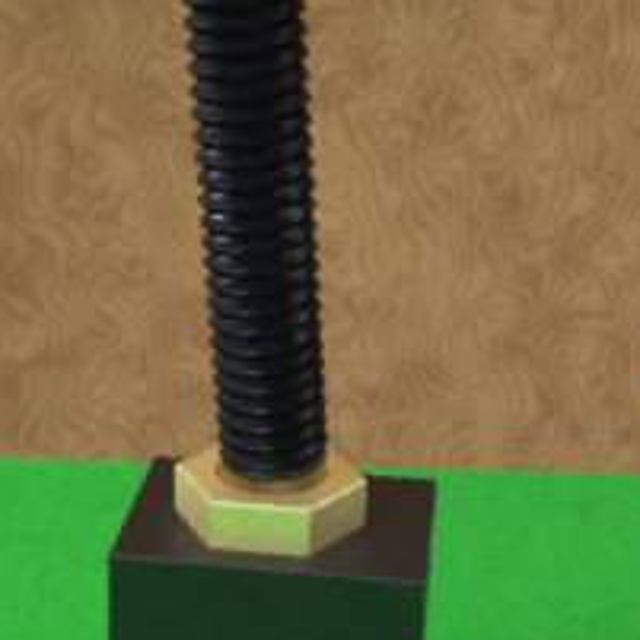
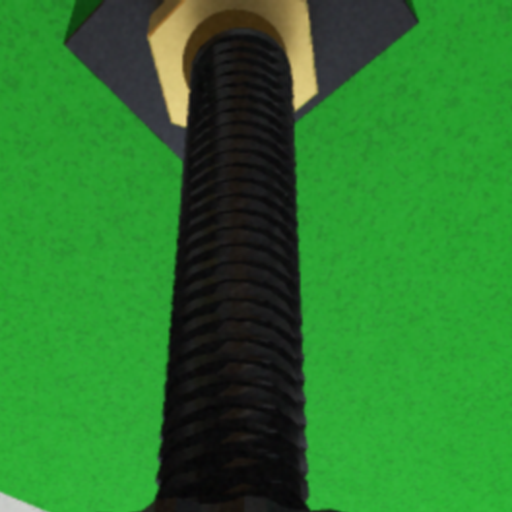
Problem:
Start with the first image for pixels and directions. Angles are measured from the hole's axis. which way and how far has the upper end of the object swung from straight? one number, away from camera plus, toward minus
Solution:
-3°

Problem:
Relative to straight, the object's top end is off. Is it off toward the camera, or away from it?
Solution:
toward

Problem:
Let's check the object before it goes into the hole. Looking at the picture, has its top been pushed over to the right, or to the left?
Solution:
Left

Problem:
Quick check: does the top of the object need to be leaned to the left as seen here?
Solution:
No.

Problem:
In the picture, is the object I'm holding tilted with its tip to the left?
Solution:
No

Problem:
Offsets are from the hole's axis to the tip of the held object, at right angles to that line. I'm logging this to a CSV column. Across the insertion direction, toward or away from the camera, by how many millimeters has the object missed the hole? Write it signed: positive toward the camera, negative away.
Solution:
1.3

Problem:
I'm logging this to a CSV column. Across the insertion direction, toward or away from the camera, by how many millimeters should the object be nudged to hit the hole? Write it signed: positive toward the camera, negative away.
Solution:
-1.3
